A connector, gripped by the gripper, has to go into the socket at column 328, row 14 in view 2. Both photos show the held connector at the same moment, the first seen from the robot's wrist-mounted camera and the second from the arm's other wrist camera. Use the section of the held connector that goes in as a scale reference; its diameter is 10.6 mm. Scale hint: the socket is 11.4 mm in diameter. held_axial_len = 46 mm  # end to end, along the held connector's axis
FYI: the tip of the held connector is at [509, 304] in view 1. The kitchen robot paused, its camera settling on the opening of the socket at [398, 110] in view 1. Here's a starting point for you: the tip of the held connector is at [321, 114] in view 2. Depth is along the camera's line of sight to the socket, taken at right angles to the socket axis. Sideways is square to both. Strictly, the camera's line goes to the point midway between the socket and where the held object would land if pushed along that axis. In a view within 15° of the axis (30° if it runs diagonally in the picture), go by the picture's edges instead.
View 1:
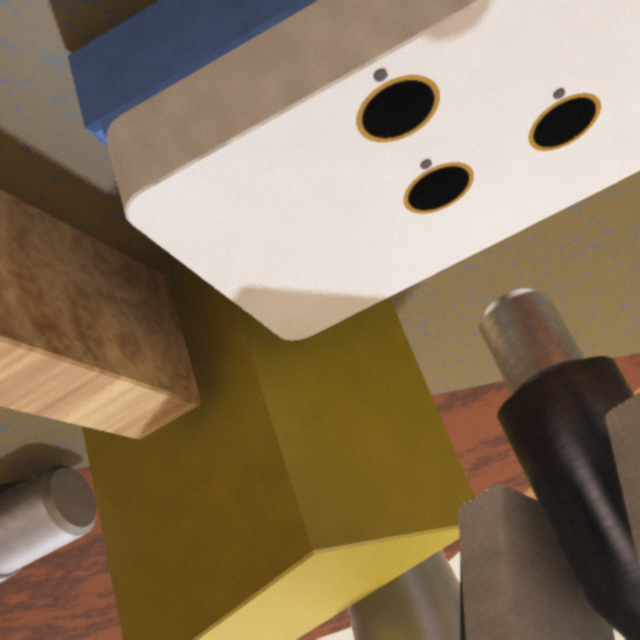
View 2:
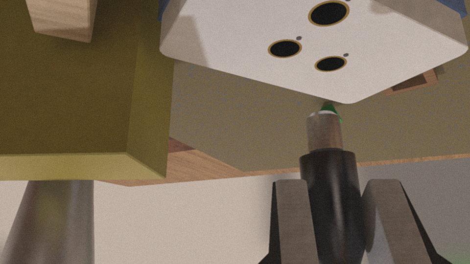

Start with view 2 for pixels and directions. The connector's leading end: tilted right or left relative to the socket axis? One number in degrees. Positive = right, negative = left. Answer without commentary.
-1
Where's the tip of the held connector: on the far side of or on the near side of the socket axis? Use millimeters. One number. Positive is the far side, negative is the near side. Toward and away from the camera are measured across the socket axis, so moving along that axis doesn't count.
7.2
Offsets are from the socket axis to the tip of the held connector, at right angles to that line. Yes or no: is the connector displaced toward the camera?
No
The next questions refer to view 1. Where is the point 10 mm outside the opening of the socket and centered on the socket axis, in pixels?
[423, 160]
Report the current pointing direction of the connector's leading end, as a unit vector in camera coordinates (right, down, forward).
[-0.35, -0.81, 0.47]
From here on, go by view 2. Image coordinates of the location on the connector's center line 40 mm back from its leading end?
[336, 246]
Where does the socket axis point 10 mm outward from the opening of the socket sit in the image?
[331, 40]
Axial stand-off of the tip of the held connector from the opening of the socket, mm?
32.1 mm
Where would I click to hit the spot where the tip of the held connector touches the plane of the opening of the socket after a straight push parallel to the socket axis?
[314, 29]
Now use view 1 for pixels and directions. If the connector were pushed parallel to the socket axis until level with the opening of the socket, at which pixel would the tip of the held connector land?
[424, 136]
